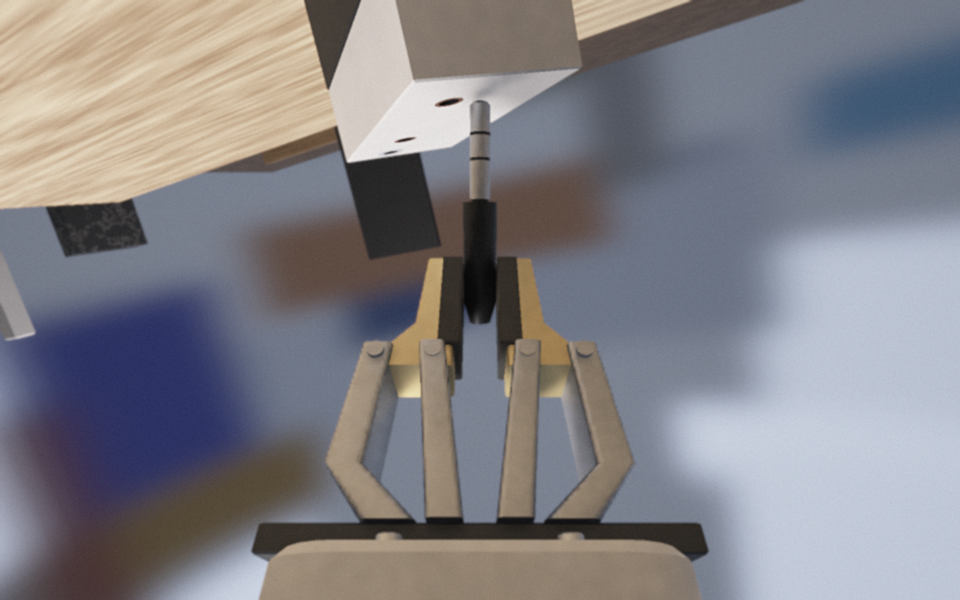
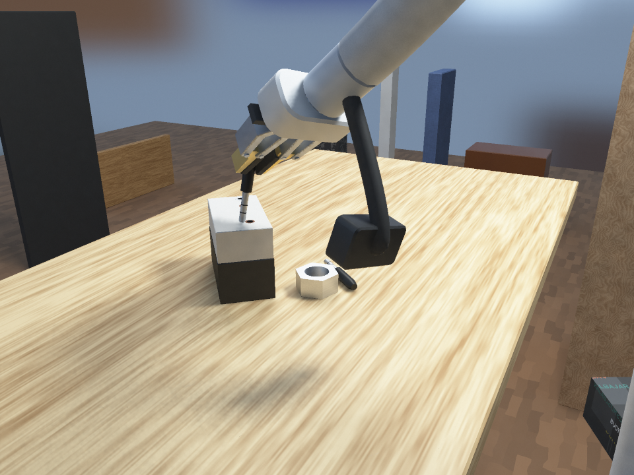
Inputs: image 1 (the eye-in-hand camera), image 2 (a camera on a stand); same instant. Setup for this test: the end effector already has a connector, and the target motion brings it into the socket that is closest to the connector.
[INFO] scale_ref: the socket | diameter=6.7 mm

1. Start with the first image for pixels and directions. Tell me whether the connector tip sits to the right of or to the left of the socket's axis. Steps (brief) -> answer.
Tip at [480, 101], socket at [448, 102]
Gap along the axis ≈ 2.0 mm
Pushed straight in, it lands at [478, 95]
Its miss has a component of 30.5 px to the right
Scale that way ≈ 3.27 px/mm
Offset = 30.5 / 3.27 = 9.3 mm
Answer: right
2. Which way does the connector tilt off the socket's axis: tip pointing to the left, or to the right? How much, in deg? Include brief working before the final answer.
Tip at [480, 101]
50 mm back along its center line: [480, 264]
If it were straight, that would be at [511, 261]
The difference has a component of 32.0 px to the left
At about 3.06 px/mm, that's 32.0 / 3.06 = 10.5 mm
Its rear end leans asin(10.5 / 50) = 12° that way, so its tip points to the right
Answer: right, 12 degrees
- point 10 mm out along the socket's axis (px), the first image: [456, 135]
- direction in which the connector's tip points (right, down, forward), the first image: [0.00, -0.98, -0.18]
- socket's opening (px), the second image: [249, 221]
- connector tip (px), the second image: [241, 221]
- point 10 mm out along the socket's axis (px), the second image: [249, 211]
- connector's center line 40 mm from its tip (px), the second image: [247, 180]
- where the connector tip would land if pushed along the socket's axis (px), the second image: [241, 223]
